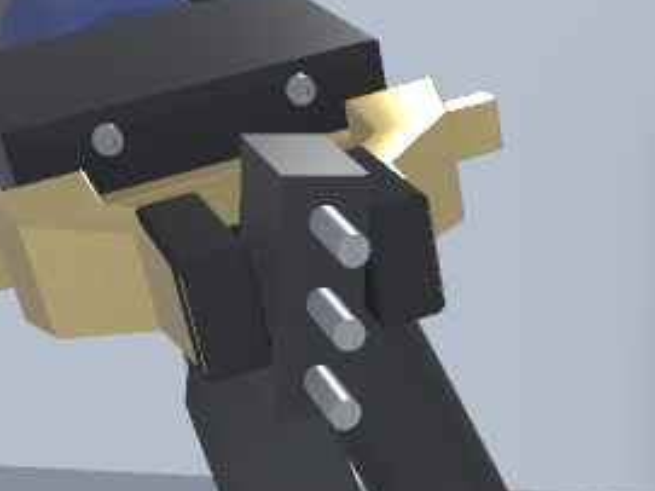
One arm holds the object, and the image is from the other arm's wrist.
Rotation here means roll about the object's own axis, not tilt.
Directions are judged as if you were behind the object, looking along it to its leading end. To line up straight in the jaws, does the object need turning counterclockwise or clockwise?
Clockwise
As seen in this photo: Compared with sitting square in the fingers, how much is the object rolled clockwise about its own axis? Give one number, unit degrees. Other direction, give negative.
14
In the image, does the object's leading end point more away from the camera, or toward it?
Toward
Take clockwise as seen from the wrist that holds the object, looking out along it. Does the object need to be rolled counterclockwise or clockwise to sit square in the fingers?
Clockwise
